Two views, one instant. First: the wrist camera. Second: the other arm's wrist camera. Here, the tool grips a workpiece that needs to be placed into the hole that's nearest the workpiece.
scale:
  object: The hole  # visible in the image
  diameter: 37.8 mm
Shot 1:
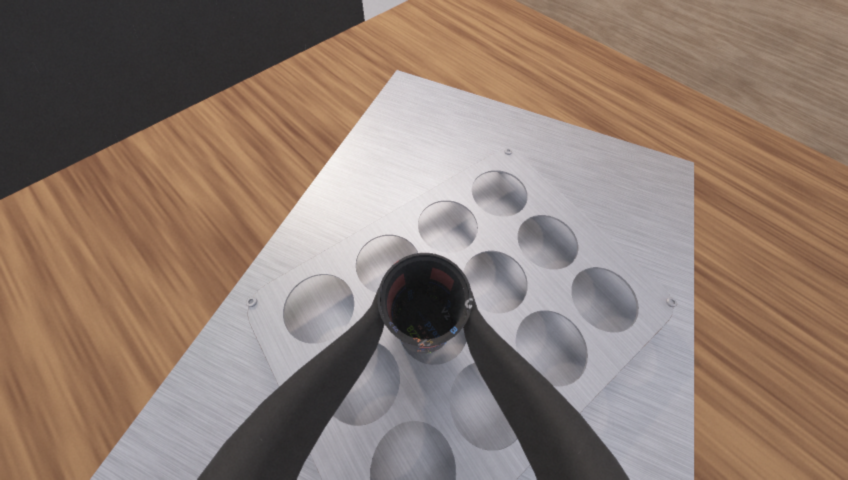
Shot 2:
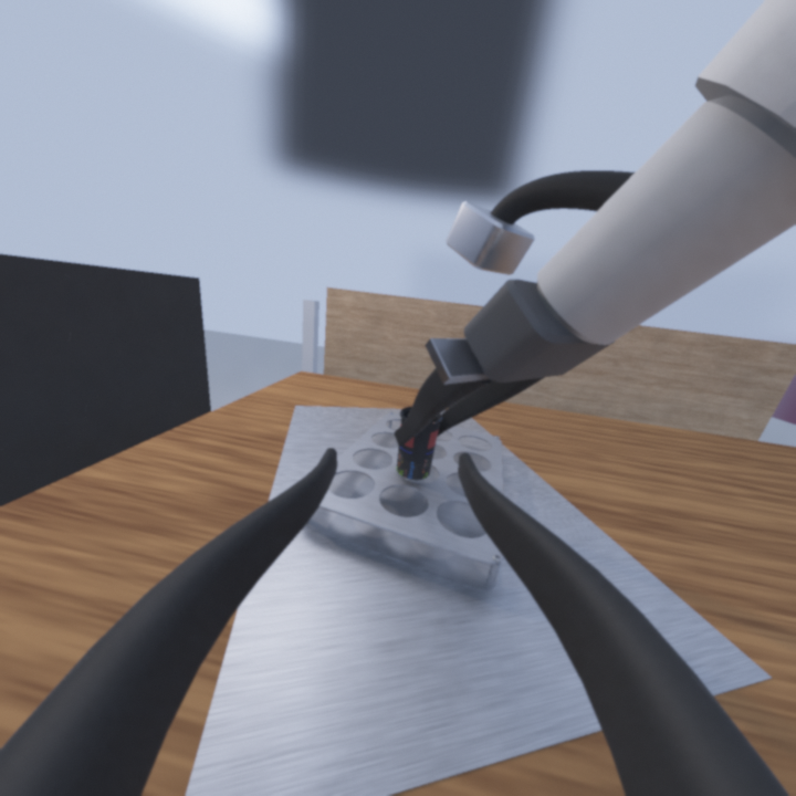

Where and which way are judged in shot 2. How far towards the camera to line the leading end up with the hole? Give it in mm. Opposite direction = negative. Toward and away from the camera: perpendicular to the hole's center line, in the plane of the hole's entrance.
-2.7

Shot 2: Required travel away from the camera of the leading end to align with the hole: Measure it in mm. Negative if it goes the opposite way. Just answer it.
+2.7

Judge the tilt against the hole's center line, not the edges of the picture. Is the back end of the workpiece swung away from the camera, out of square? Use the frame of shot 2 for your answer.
No

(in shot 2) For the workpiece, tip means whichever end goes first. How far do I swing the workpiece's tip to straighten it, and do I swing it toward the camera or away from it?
2°, toward the camera

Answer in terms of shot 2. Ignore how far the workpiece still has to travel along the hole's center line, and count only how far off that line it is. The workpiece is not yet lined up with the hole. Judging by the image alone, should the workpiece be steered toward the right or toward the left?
Toward the right

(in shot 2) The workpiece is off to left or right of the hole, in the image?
Left

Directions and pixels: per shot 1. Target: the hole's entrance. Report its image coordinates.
x=433, y=326

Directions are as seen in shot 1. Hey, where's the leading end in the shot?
x=423, y=323

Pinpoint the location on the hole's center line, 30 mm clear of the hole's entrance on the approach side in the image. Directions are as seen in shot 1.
x=437, y=313

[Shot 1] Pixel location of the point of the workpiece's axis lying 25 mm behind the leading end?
x=424, y=312

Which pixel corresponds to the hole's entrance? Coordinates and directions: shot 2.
x=418, y=470

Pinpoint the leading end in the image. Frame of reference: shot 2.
x=413, y=469

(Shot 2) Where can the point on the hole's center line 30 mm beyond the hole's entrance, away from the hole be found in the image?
x=423, y=440

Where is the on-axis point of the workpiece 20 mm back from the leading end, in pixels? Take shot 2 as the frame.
x=416, y=449

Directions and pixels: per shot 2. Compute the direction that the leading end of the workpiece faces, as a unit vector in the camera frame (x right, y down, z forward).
[-0.10, 0.93, 0.34]

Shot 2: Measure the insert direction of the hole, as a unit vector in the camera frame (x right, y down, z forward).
[-0.12, 0.94, 0.31]

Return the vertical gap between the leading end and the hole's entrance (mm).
2.0

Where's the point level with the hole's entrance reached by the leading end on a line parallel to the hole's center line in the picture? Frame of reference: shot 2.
x=412, y=471

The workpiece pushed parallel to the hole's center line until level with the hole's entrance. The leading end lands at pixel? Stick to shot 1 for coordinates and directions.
x=423, y=323
